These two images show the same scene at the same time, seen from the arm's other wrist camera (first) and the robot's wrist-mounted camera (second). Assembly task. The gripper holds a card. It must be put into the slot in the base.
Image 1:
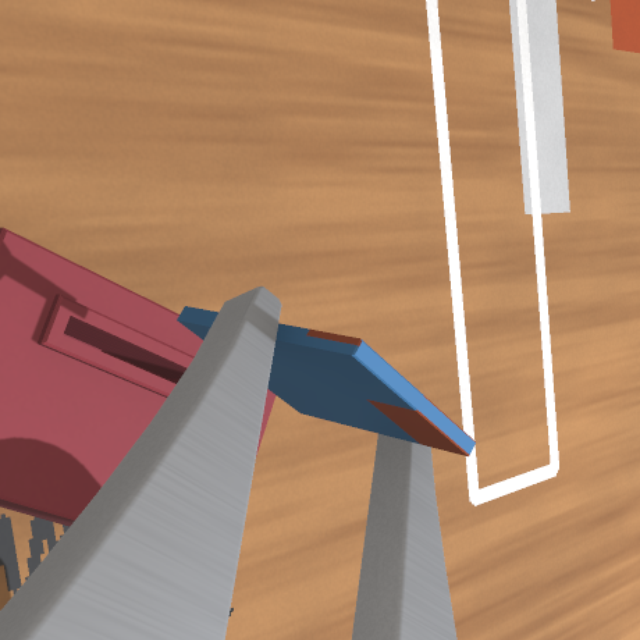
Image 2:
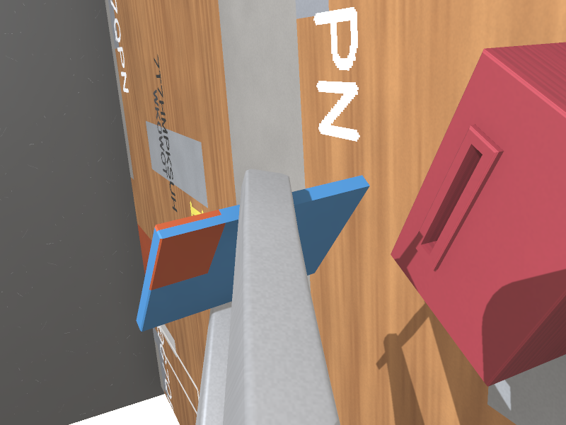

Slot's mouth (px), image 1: [144, 359]
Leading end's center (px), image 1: [245, 362]
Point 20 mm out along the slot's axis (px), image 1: [228, 361]
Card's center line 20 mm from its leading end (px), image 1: [348, 386]
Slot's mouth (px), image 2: [448, 204]
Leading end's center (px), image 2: [337, 228]
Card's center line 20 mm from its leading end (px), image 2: [227, 261]
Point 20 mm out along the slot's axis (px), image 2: [354, 225]
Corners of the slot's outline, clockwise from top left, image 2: [471, 143], [482, 154], [429, 255], [420, 244]
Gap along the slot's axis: 23 mm
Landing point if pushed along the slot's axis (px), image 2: [448, 203]
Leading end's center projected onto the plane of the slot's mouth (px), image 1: [144, 359]
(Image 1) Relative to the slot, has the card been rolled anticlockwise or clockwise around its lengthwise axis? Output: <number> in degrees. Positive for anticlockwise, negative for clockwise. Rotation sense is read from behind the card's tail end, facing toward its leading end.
-9.4
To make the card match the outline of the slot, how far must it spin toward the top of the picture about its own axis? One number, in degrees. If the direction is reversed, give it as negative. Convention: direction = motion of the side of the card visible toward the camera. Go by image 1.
-9.4
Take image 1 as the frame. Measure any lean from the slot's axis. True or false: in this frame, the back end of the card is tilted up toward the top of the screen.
False
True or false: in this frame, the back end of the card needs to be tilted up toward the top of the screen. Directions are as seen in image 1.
True
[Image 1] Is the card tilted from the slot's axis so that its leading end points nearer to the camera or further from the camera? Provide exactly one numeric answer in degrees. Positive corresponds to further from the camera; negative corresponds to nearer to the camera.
-0.5
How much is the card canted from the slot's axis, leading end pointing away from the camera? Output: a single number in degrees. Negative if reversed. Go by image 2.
+6.3
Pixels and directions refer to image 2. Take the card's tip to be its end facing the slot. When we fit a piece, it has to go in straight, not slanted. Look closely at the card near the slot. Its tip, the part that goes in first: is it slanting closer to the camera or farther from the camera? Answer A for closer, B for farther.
B
